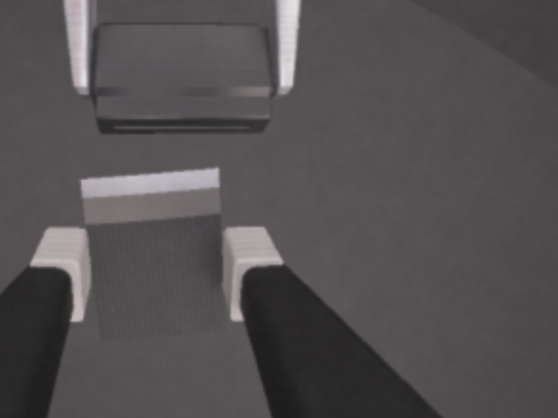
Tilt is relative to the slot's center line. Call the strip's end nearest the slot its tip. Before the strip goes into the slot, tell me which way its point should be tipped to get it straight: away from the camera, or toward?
Away
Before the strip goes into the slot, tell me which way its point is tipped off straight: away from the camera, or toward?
Toward
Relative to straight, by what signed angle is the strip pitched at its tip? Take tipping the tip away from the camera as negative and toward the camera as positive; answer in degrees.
+26°
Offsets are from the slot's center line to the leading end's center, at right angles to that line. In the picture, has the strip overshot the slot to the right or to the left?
It has overshot to the left.
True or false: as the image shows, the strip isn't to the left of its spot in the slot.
False
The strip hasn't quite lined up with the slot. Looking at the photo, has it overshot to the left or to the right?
It has overshot to the left.
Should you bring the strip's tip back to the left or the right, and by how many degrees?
The right, 3°
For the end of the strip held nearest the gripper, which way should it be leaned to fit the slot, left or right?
left
